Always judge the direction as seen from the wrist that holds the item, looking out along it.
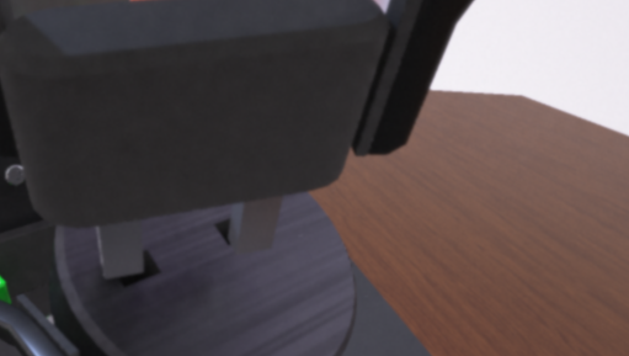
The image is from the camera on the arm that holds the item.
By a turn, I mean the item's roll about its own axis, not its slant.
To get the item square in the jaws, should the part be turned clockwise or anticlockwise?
Clockwise
